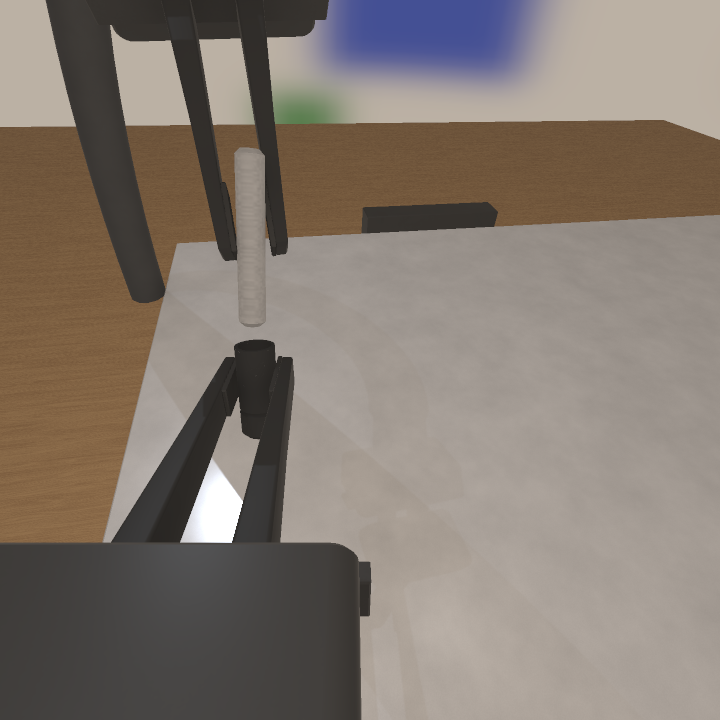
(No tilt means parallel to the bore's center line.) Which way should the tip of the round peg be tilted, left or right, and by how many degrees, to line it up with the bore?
Right, 3 degrees
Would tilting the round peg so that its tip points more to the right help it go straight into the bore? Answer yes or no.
yes
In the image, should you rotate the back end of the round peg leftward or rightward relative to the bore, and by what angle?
Leftward, 3°
